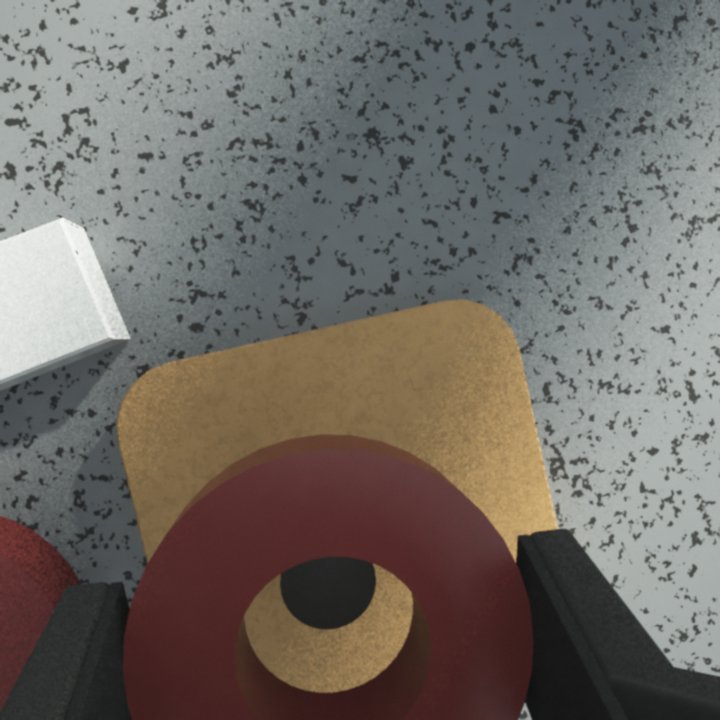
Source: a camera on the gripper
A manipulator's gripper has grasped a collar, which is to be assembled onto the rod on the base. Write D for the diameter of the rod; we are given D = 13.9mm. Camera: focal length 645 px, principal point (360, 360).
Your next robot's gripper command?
It's lined up and straight, so push it straight on.
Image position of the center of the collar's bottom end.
(329, 609)
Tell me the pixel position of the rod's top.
(328, 582)
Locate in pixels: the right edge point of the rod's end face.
(375, 575)
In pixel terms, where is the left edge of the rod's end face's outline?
(280, 588)
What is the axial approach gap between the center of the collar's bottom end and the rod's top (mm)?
1
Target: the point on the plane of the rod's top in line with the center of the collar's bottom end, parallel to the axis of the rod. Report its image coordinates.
(329, 605)
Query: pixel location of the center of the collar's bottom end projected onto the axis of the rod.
(328, 585)
